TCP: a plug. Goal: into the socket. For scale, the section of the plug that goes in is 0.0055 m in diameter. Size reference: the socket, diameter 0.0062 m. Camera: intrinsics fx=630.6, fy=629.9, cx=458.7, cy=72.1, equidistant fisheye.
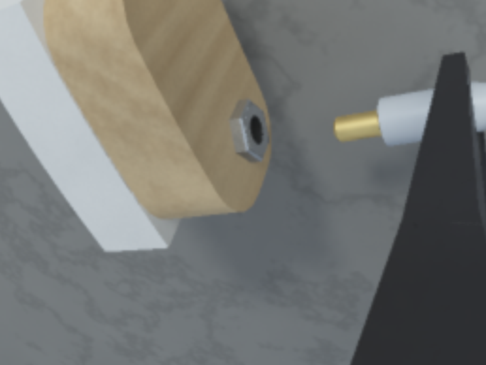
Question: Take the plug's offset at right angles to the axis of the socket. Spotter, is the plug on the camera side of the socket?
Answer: No

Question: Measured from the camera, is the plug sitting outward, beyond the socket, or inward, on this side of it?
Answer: Outward

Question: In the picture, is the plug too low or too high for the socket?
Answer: It's too low in the picture.

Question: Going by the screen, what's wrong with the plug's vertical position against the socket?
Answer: It's low
